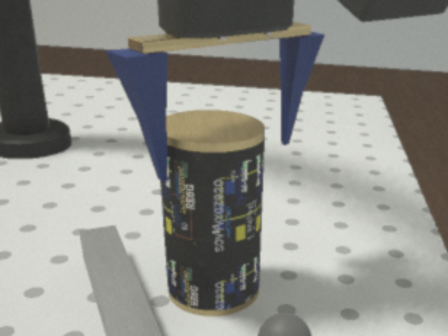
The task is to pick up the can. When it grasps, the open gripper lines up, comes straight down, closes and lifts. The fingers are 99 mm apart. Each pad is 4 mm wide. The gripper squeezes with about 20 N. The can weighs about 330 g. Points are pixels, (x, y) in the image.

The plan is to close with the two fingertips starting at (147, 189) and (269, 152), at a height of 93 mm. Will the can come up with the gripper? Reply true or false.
true
